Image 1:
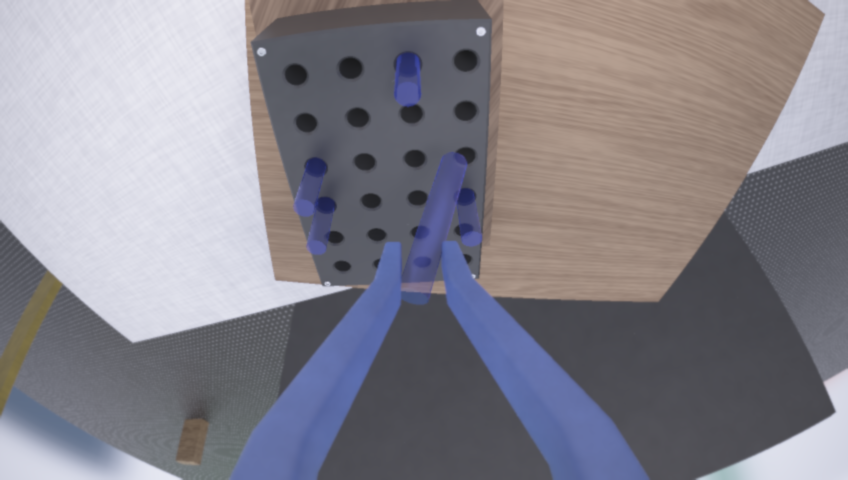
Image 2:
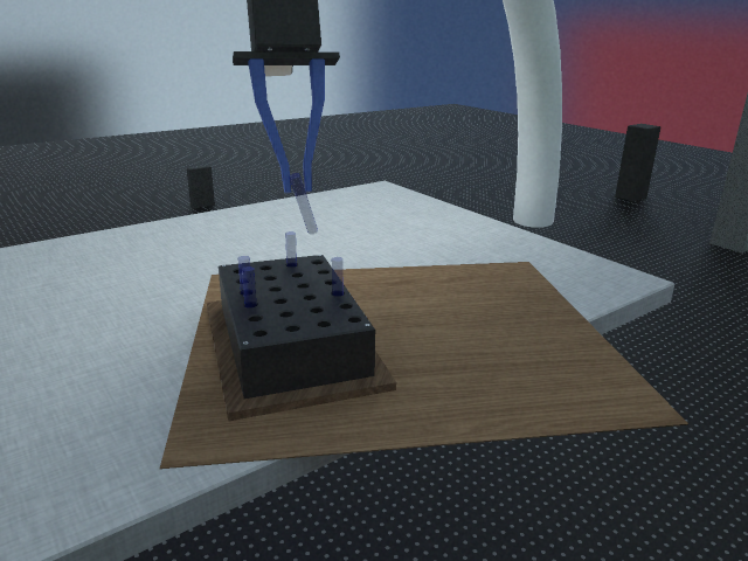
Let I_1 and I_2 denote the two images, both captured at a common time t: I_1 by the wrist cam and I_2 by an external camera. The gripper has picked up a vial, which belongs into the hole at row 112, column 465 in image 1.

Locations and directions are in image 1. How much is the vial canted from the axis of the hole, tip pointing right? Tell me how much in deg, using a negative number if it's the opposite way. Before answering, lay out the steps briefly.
Tip at [454, 160]
50 mm back along its center line: [423, 260]
If it were straight, that would be at [467, 246]
The difference has a component of 48.0 px left
At about 2.99 px/mm, that's 48.0 / 2.99 = 16.1 mm
Its rear end leans asin(16.1 / 50) = 19° that way, so its tip points right
So: 19

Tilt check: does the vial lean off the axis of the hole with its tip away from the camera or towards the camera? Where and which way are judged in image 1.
towards
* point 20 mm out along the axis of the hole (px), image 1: [470, 131]
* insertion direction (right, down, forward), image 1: [-0.03, -0.70, 0.72]
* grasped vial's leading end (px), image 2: [313, 231]
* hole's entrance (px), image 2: [323, 271]
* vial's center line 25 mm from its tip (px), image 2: [306, 210]
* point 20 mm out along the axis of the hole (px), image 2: [323, 253]
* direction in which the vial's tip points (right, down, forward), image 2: [0.20, 0.76, 0.62]
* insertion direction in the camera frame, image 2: [-0.02, 0.92, 0.40]
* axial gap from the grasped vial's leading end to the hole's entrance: 44.7 mm
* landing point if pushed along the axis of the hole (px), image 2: [314, 272]
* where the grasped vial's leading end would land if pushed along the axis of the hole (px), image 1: [446, 112]
